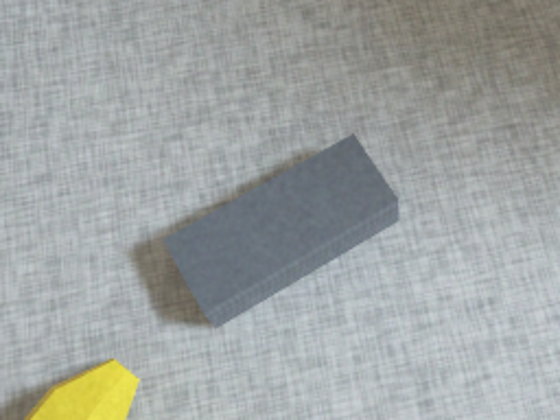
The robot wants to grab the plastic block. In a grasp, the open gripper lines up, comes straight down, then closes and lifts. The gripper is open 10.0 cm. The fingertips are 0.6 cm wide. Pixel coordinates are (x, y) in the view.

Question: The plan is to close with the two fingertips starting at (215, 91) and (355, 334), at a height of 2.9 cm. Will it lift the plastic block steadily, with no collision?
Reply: No.
